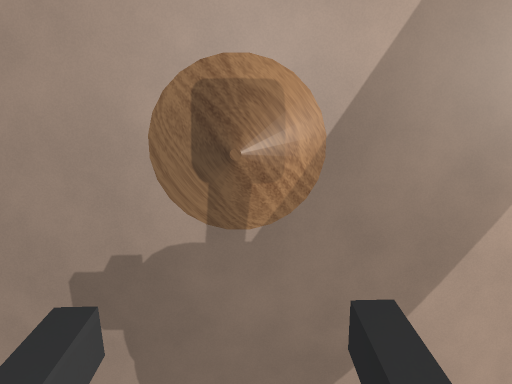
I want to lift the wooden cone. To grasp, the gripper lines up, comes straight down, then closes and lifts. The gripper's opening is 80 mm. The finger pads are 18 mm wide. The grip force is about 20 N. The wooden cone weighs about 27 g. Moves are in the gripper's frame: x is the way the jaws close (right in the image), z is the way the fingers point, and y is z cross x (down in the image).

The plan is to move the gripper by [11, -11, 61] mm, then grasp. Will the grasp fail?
Yes.
